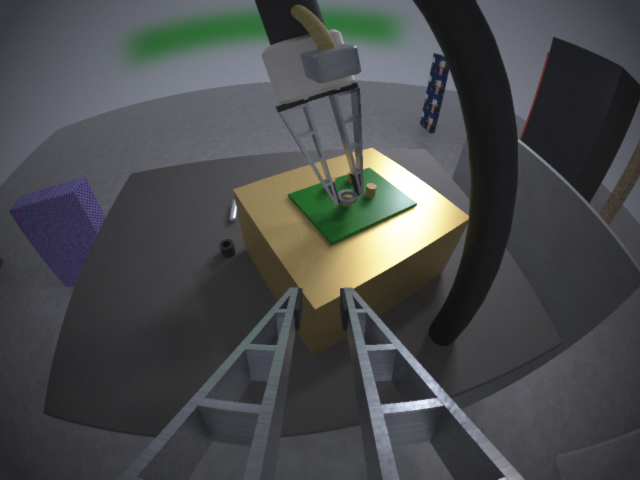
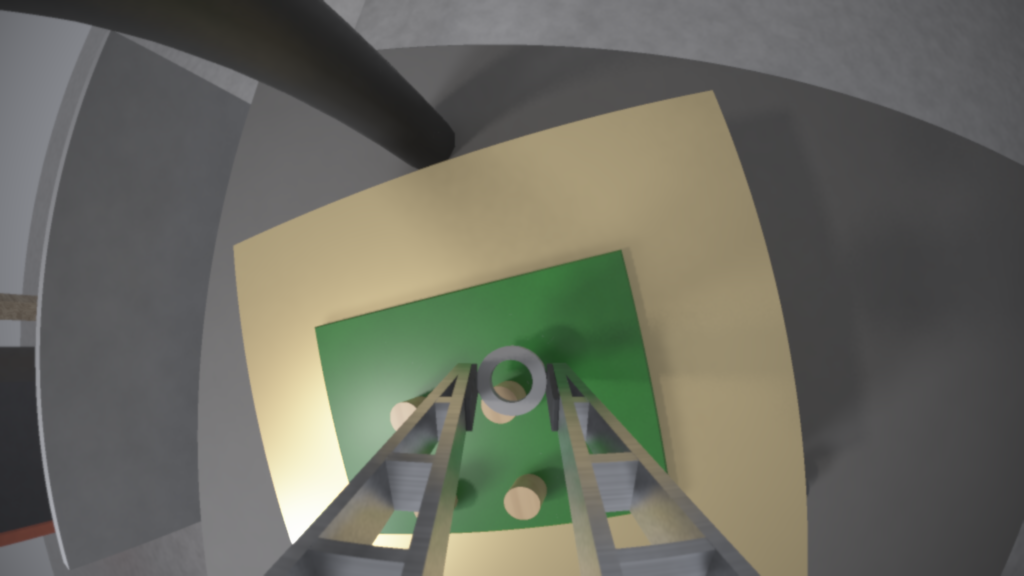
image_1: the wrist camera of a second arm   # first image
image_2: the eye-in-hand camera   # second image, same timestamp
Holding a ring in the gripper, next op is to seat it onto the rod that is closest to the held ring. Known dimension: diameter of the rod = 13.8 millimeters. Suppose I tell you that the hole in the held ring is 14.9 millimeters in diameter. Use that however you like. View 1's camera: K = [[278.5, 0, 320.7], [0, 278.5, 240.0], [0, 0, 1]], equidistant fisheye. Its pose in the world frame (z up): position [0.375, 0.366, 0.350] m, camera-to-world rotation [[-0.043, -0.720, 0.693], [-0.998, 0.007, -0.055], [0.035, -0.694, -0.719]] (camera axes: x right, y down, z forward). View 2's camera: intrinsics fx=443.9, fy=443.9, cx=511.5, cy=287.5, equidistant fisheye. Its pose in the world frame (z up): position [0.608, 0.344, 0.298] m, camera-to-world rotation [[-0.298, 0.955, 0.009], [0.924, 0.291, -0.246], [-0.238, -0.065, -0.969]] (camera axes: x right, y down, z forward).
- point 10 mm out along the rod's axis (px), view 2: (491, 410)
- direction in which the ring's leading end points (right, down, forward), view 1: [0.05, 0.66, 0.75]

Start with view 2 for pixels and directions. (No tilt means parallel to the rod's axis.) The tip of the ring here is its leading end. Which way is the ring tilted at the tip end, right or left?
Left

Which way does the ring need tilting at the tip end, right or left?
Right
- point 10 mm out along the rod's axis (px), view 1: (348, 187)
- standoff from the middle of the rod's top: 2.5 mm
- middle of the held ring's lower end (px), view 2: (512, 379)
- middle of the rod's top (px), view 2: (499, 405)
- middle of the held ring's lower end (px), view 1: (347, 198)

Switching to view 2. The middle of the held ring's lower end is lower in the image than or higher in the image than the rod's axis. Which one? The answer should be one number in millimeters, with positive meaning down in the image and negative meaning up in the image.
-9.8
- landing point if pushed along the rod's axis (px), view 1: (347, 199)
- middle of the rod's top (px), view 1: (348, 194)

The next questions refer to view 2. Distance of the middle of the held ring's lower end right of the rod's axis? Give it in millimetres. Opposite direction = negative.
+5.6

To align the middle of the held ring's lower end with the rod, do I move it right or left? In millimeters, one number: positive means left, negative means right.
+5.6
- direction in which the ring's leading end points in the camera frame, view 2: [0.14, 0.07, 0.99]
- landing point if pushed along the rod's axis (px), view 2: (514, 378)

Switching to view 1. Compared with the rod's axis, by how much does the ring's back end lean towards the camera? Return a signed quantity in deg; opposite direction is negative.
+3
